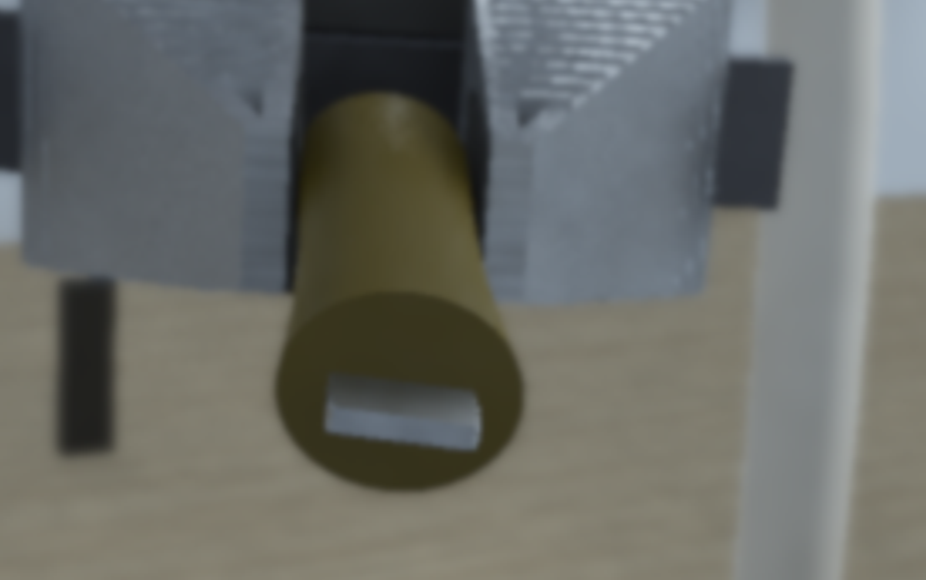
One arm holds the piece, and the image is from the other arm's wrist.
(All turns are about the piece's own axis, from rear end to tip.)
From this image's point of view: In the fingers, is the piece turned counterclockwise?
no
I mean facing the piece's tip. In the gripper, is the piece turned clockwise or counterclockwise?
clockwise
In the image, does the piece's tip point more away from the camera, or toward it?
toward
